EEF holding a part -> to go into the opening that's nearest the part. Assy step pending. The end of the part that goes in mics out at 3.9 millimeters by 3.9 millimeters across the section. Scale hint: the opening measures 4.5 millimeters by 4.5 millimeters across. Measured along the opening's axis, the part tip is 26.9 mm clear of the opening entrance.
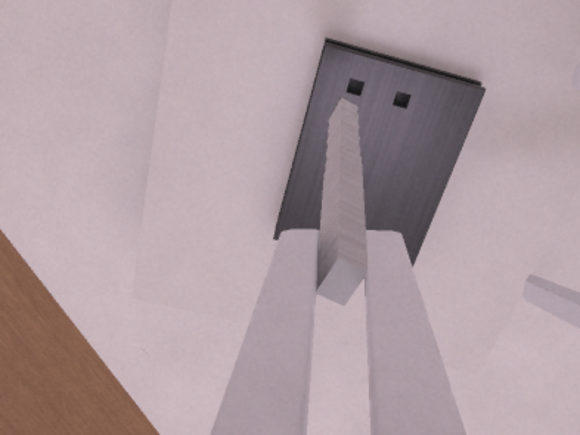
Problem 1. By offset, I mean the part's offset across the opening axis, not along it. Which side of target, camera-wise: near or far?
Near.

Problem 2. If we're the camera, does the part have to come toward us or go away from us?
away from us

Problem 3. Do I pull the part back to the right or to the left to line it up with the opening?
right

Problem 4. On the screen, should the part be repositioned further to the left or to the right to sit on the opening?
It should be repositioned further to the right.

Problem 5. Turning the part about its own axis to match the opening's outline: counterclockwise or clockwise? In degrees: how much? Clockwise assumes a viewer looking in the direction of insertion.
Hard to tell from this view: probably between 1.0° counterclockwise and 29.0° counterclockwise. I'd look again from closer, or from another side.

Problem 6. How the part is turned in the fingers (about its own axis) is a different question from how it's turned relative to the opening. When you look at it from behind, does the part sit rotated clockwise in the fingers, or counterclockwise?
clockwise

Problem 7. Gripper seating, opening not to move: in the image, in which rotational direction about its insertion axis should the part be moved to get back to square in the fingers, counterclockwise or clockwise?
Counterclockwise
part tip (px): (343, 105)
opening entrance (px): (355, 87)
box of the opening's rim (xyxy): [346, 78, 364, 95]
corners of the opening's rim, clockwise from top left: (350, 78), (364, 82), (360, 95), (346, 92)
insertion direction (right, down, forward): [0.01, -0.48, 0.88]
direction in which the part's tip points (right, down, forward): [0.01, -0.48, 0.88]
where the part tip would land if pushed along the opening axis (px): (343, 77)
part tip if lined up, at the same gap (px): (356, 116)
